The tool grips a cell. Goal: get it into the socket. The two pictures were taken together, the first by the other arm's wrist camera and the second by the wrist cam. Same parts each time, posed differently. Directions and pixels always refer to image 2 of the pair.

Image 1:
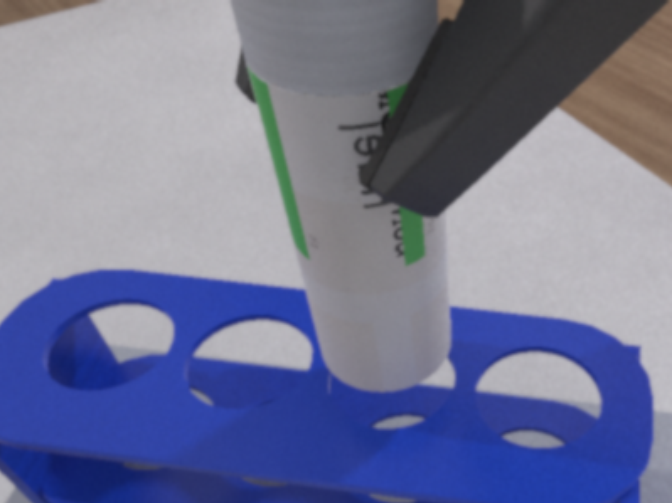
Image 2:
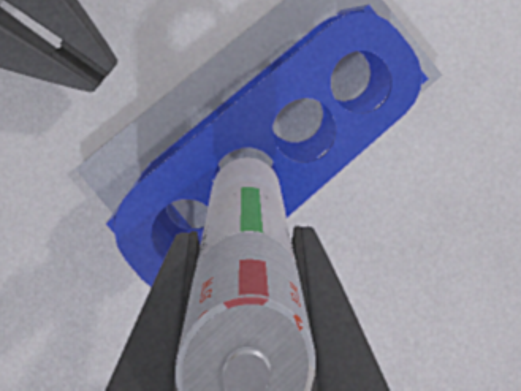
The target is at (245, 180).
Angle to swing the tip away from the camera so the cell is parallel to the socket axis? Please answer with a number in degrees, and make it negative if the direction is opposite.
0
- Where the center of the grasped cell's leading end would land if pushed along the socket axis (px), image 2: (245, 180)

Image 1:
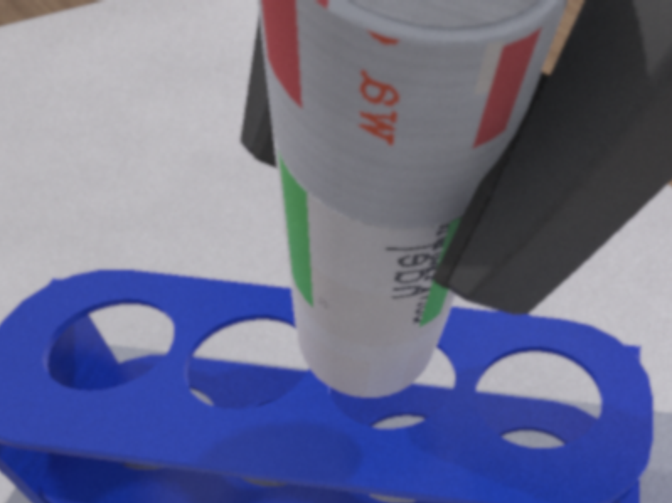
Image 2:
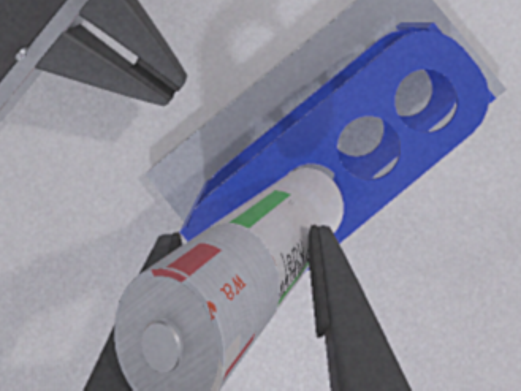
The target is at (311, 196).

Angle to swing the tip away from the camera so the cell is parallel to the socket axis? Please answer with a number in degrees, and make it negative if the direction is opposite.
-8
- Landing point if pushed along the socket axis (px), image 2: (307, 184)

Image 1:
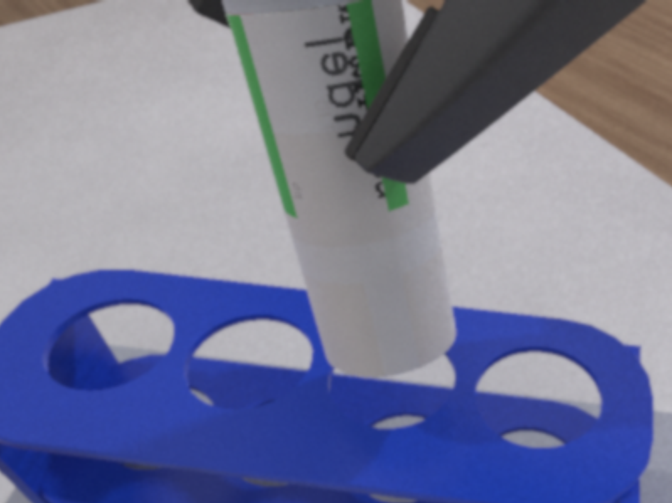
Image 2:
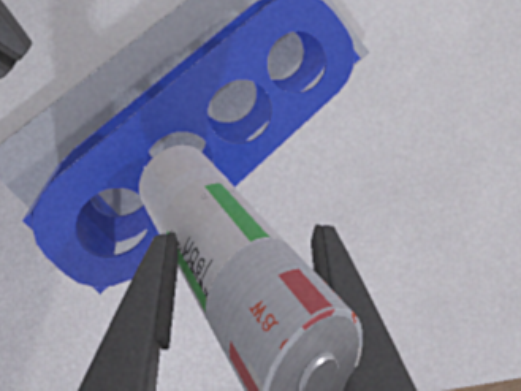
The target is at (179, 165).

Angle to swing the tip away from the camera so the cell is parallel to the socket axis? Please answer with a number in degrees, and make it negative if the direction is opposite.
8
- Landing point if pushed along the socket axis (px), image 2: (173, 165)

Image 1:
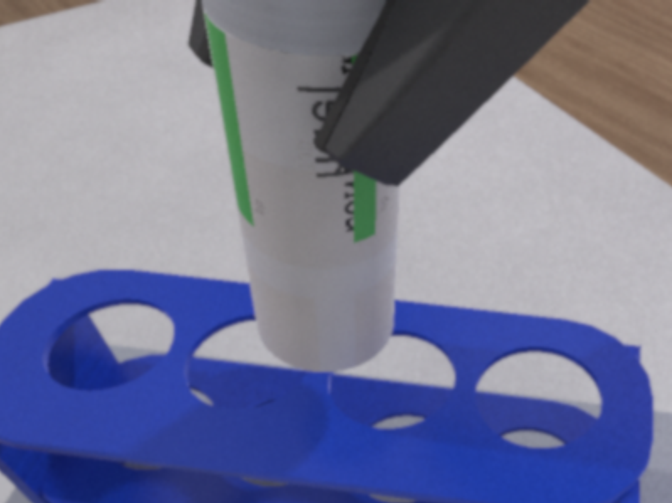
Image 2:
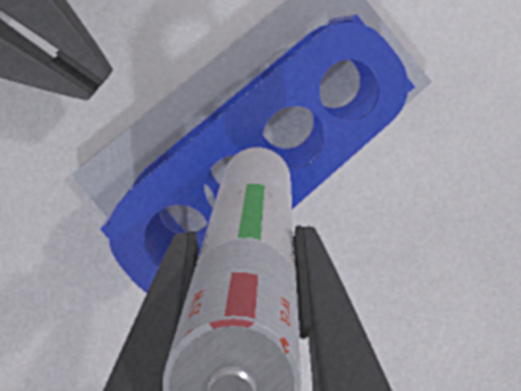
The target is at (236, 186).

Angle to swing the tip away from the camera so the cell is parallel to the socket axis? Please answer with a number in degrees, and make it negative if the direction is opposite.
5
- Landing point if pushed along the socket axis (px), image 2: (255, 166)

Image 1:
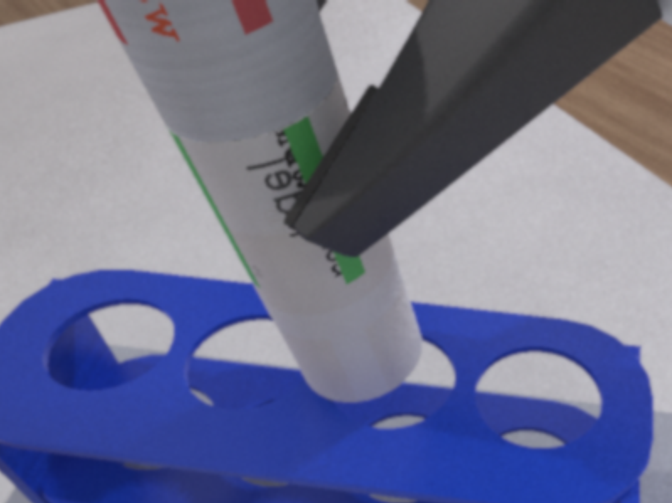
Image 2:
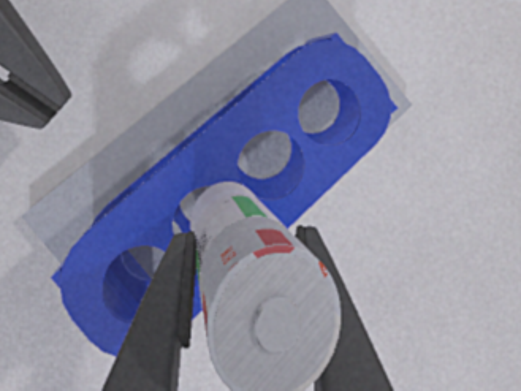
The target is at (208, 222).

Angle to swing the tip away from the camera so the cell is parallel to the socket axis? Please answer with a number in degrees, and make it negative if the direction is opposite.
-7
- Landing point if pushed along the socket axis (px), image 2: (225, 214)
